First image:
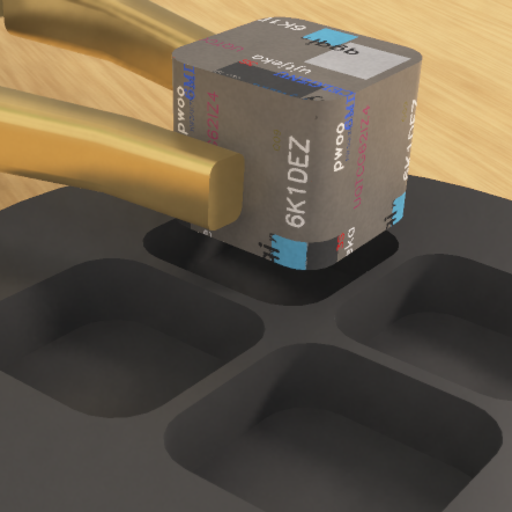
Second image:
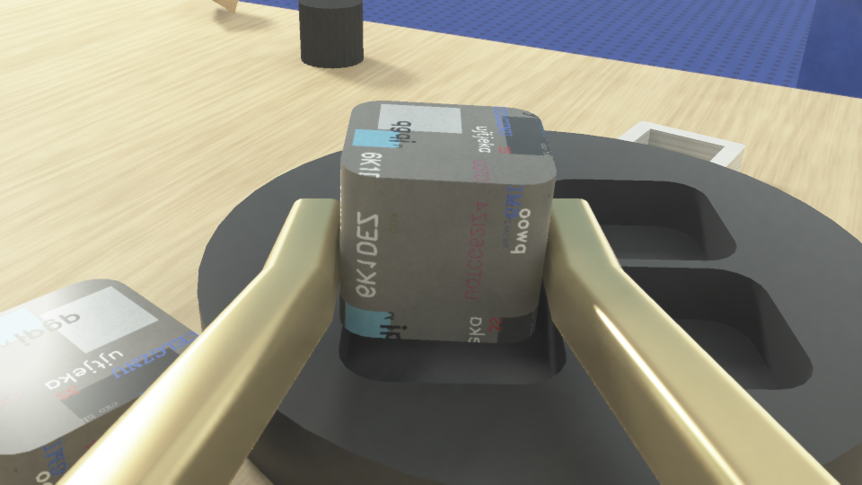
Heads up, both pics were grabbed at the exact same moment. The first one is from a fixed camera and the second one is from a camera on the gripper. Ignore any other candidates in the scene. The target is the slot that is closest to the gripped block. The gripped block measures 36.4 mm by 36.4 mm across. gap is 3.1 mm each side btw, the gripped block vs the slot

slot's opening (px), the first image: [272, 241]
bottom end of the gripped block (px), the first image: [290, 213]
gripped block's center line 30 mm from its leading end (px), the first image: [298, 62]
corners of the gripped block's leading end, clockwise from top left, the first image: [161, 217], [271, 161], [415, 210], [313, 277]
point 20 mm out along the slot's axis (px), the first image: [278, 145]
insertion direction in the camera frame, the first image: [-0.07, 0.81, 0.58]
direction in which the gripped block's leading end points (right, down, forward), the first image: [-0.05, 0.80, 0.60]
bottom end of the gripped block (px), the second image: [437, 286]
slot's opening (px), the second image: [451, 316]
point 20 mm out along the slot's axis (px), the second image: [455, 227]
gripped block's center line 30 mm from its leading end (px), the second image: [447, 145]
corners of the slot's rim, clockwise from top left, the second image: [352, 260], [545, 264], [573, 385], [333, 380]
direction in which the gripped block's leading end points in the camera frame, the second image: [-0.06, 0.87, 0.48]
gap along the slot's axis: 6 mm
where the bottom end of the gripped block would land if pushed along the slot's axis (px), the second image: [436, 311]
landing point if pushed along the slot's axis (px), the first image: [288, 239]
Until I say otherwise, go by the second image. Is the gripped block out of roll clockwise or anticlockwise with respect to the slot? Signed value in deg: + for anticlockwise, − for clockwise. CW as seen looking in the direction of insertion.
0.0
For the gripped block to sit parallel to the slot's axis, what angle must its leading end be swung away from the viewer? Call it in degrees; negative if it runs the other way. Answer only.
0.1
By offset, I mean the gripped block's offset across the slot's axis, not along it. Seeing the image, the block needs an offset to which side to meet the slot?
The right
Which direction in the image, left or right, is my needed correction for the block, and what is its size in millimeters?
Right, 3 mm
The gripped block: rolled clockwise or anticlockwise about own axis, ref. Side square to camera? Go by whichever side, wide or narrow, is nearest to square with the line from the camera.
anticlockwise
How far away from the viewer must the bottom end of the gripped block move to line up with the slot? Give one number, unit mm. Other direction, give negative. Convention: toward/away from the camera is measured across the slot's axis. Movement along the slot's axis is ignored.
-2
